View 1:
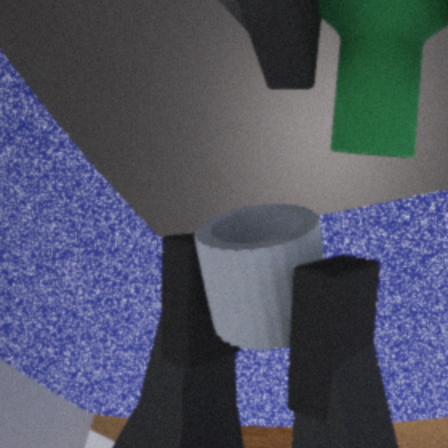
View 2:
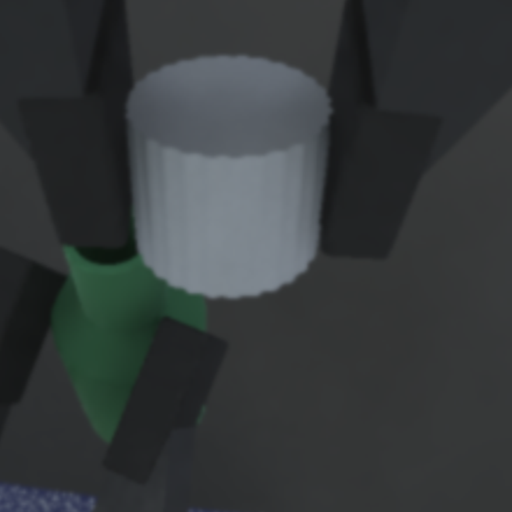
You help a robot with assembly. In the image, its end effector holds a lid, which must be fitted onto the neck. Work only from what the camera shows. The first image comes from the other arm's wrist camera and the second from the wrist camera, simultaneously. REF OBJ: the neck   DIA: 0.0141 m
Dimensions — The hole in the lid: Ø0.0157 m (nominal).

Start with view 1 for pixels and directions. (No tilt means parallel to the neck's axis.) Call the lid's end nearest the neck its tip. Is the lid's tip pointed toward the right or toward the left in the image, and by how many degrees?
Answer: Toward the left, 10°
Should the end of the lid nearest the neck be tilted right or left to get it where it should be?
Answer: right
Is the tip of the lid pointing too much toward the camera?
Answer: Yes
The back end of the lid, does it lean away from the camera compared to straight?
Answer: Yes
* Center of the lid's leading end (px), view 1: (256, 224)
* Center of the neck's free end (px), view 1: (372, 154)
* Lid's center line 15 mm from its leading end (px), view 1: (269, 302)
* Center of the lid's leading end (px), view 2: (227, 234)
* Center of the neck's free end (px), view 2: (110, 230)
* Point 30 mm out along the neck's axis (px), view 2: (81, 78)
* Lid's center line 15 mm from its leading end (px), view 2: (228, 125)
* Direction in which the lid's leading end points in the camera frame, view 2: [0.00, 0.68, 0.73]
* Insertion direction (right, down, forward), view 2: [-0.02, 0.43, 0.90]
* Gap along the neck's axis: 13.3 mm
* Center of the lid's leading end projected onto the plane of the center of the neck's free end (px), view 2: (224, 288)
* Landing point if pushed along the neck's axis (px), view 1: (262, 145)
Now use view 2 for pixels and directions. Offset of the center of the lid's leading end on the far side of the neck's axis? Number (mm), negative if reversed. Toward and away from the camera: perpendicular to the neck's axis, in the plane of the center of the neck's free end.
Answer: -10.9
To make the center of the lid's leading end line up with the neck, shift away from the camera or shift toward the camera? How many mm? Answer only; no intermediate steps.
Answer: Away, 10.9 mm
